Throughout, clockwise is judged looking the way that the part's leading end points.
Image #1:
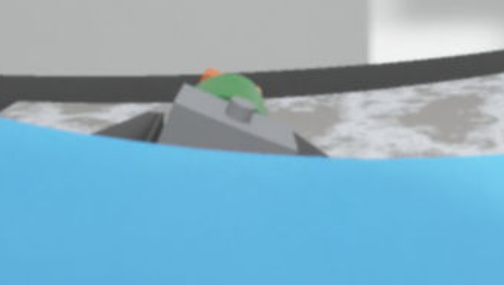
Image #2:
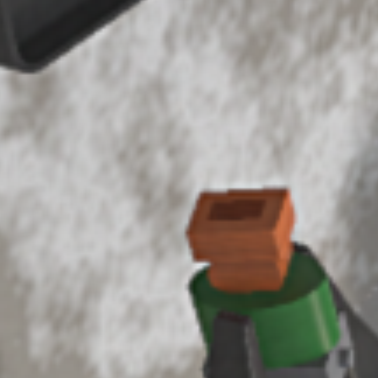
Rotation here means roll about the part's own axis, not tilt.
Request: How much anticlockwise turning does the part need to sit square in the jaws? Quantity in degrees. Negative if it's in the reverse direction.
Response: 18
